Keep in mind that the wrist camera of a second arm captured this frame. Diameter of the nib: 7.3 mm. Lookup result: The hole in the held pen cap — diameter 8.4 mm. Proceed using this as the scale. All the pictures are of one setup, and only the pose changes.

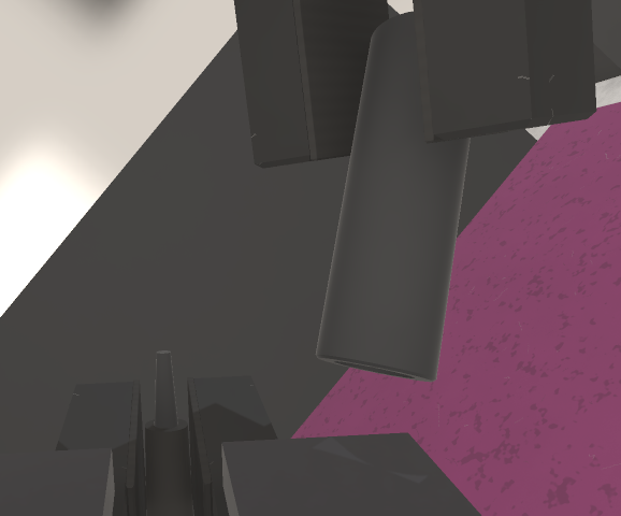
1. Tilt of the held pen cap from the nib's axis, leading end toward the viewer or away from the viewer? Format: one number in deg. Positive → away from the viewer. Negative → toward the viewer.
-14
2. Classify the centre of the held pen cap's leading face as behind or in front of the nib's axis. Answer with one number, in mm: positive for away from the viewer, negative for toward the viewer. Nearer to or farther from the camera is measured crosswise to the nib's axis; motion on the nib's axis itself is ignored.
-21.1
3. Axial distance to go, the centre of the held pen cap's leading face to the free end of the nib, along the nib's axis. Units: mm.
2.0 mm

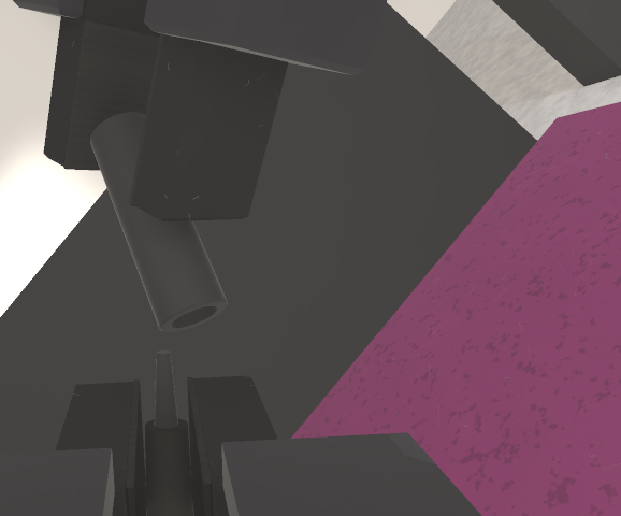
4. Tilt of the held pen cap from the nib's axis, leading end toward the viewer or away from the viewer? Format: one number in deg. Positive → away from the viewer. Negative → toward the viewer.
-24
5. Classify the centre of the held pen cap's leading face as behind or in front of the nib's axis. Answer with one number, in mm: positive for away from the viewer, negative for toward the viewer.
+10.3
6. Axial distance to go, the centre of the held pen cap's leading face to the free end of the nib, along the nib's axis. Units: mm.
3.7 mm

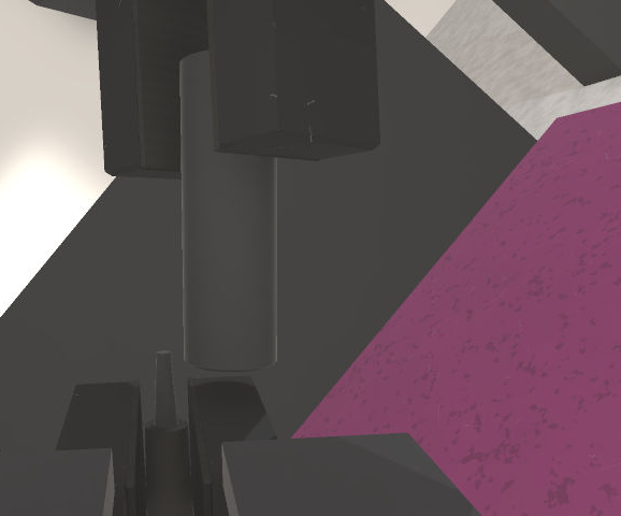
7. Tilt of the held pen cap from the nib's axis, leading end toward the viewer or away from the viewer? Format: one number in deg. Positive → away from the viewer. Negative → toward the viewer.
+2
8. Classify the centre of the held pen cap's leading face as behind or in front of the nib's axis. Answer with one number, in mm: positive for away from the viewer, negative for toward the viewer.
-9.2
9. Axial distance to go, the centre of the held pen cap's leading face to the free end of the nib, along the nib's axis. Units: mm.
0.4 mm

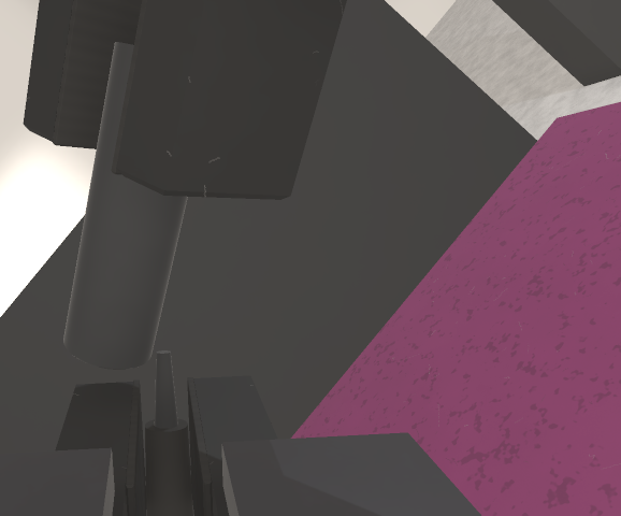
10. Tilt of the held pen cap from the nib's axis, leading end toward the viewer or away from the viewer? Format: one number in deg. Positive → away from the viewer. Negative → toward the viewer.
+17
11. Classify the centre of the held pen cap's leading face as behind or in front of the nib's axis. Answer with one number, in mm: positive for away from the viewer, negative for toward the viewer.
-6.5
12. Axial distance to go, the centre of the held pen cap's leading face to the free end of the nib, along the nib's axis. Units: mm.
2.3 mm

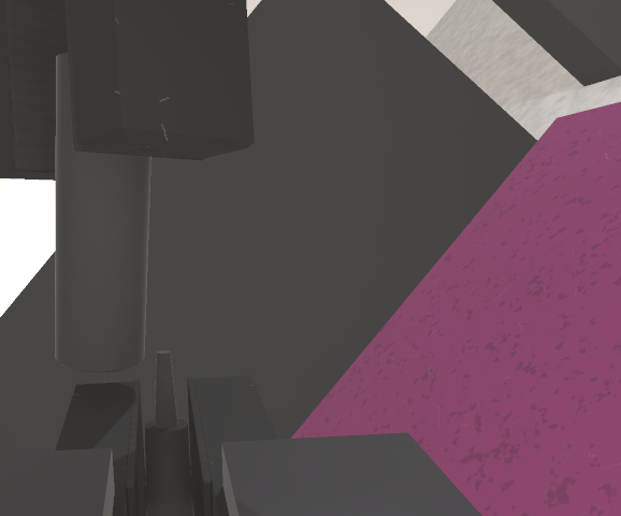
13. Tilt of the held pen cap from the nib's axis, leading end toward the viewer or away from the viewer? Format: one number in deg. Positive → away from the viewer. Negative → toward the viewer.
+8
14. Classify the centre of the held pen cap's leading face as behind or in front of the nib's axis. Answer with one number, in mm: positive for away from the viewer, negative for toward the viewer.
-6.7
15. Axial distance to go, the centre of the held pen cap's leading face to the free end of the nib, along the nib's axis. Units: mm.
1.1 mm

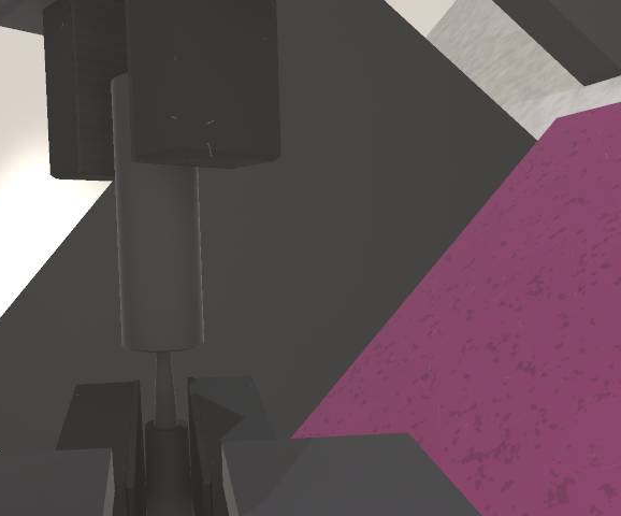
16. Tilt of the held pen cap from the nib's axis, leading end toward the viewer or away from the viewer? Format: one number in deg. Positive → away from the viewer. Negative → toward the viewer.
0
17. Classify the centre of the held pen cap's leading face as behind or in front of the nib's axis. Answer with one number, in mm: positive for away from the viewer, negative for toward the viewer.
0.0
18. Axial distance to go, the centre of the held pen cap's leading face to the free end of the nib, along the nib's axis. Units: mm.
1.1 mm

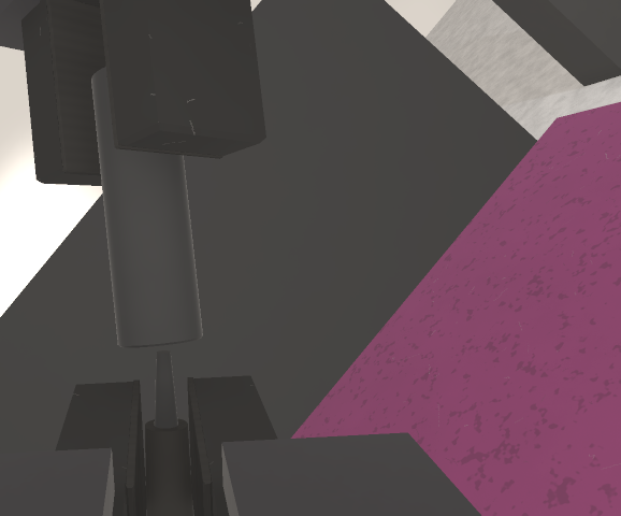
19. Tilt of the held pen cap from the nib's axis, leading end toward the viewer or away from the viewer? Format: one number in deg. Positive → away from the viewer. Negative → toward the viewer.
-5
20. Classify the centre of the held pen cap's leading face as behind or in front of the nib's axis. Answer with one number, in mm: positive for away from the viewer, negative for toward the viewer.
-3.5
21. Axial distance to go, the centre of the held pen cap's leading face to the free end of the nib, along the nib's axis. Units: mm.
2.2 mm

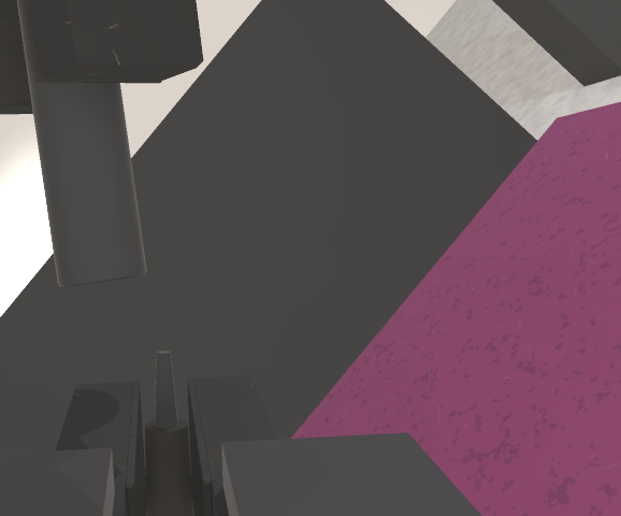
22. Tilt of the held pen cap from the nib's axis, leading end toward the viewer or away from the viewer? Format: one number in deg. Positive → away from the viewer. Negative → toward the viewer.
-1
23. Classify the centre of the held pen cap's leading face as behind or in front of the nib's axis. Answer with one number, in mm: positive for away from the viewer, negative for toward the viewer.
-6.4
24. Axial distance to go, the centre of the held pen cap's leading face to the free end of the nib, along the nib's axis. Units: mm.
11.7 mm
